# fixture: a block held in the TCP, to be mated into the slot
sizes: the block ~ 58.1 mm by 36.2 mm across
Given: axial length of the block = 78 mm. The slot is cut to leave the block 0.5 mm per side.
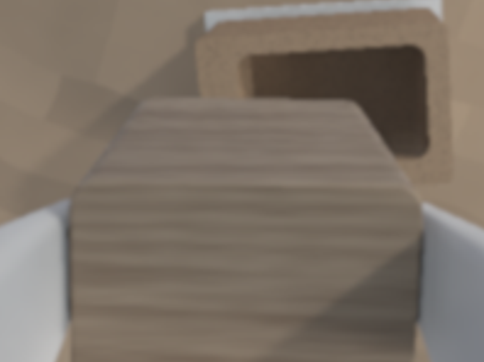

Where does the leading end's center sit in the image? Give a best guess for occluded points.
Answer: [249, 166]
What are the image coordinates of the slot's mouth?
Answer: [333, 107]
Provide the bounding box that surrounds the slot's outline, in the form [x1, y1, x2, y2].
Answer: [235, 43, 430, 169]
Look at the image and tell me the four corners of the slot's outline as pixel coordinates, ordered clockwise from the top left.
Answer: [235, 55], [425, 43], [430, 158], [245, 169]
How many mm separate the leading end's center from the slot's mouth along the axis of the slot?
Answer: Can't tell exactly when looking along the axis: about 25 to 51 mm. A look from the side would help.
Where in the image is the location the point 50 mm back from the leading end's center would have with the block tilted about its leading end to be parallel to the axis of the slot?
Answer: [222, 245]
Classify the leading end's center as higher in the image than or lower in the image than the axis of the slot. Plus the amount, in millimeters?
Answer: lower, 5 mm
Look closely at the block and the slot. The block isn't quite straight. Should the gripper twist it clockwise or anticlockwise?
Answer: anticlockwise
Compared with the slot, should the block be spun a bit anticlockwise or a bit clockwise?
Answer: anticlockwise
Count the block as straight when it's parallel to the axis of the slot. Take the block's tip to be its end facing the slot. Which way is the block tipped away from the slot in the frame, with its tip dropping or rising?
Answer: dropping
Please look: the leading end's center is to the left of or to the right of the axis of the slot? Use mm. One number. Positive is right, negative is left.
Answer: -22
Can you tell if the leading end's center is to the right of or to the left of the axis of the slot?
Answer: left
